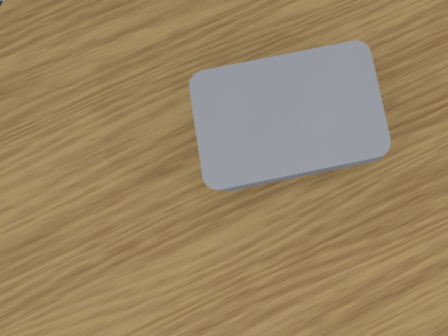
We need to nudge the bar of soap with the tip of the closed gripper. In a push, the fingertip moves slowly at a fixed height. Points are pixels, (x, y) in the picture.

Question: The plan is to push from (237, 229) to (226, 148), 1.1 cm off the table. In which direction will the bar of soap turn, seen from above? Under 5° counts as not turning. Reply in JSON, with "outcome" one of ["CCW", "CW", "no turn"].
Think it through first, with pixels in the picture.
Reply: In the picture, it goes mostly up.
The center of mass is at (291, 117).
The push's line passes left of the center of mass.
Pushing up, left of the center of mass, turns it clockwise.
Answer: {"outcome": "CW"}
